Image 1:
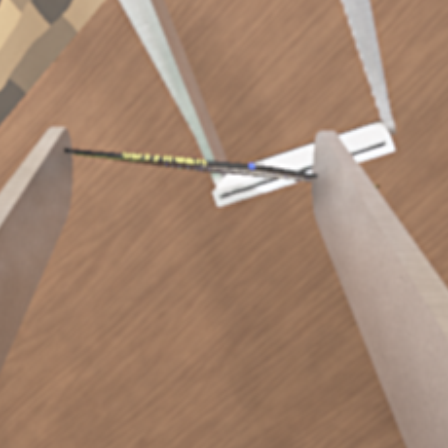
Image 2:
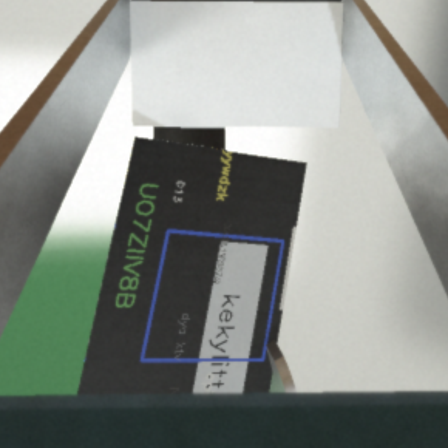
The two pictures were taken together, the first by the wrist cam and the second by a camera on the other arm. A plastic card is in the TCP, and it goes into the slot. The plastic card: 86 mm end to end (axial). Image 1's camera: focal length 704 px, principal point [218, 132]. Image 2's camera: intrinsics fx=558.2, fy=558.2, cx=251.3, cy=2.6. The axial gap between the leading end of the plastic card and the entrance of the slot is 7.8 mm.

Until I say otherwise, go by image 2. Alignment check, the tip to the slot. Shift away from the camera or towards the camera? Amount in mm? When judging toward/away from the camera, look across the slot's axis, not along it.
0.0 mm

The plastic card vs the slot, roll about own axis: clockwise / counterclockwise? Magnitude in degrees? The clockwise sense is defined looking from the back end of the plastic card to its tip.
22° clockwise

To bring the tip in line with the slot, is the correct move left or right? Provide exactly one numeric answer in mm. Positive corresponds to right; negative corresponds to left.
2.8

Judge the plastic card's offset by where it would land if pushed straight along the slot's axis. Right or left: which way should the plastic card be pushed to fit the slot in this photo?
It should be pushed to the right.

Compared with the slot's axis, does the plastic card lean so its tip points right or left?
right

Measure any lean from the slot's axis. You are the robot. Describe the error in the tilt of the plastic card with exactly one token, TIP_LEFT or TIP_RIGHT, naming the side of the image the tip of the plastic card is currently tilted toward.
TIP_RIGHT

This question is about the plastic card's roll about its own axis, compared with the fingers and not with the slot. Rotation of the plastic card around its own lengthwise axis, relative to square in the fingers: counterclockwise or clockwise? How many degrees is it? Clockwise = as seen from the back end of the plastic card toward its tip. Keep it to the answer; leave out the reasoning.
6° clockwise

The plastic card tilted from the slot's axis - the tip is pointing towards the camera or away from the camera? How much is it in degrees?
18° away

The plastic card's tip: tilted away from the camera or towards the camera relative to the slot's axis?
away
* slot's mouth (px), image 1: [301, 171]
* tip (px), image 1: [290, 178]
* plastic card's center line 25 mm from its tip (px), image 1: [260, 174]
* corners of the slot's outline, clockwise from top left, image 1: [223, 194], [381, 143], [383, 147], [224, 198]
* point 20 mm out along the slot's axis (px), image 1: [297, 184]
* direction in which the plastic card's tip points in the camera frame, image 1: [0.43, 0.11, 0.90]
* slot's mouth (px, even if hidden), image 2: [236, 123]
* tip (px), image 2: [226, 150]
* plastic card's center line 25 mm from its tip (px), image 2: [208, 241]
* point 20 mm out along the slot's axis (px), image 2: [235, 190]
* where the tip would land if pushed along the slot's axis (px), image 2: [226, 123]
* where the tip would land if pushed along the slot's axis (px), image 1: [292, 174]
